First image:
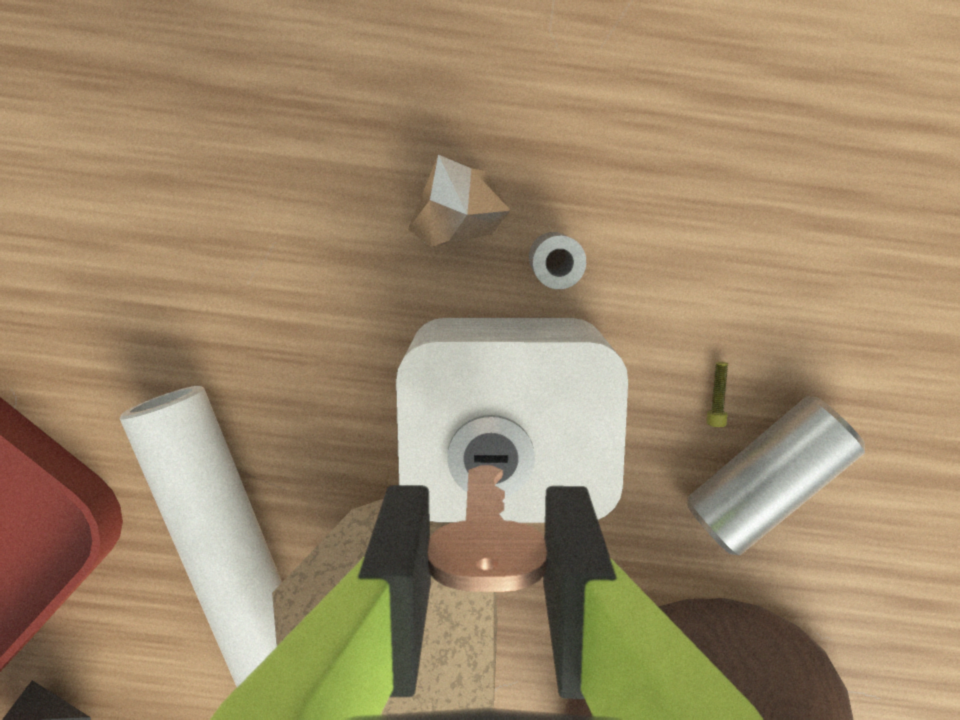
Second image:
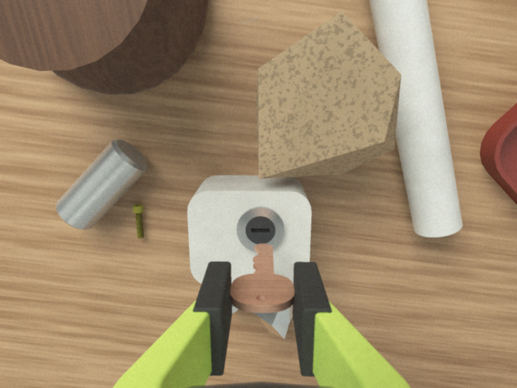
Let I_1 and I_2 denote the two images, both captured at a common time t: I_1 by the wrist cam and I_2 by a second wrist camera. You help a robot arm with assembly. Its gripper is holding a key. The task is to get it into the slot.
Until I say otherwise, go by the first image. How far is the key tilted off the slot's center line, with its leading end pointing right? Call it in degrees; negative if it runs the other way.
0
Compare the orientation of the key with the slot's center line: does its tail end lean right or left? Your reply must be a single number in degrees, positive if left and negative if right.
0
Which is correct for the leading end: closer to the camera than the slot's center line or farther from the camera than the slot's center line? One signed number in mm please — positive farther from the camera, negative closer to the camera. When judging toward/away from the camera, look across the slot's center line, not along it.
-2
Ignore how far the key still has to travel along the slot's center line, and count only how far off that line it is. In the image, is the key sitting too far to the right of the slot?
No
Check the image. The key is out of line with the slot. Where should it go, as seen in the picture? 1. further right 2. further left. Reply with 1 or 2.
1
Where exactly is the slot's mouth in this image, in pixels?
(491, 458)
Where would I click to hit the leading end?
(486, 468)
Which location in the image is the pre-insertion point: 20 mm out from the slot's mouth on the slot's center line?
(491, 488)
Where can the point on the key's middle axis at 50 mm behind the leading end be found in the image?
(487, 572)
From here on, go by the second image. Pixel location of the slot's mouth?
(260, 230)
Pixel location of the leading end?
(262, 245)
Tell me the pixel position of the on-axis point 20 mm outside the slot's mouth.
(260, 246)
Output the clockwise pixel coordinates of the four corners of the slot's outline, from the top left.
(251, 228), (269, 228), (269, 232), (251, 232)
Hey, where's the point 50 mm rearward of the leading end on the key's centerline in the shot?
(262, 302)
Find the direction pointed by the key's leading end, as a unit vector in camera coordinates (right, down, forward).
[0.01, -0.27, 0.96]
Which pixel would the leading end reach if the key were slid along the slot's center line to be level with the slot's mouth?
(262, 235)
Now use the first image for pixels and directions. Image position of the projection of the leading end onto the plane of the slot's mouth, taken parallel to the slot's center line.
(486, 450)
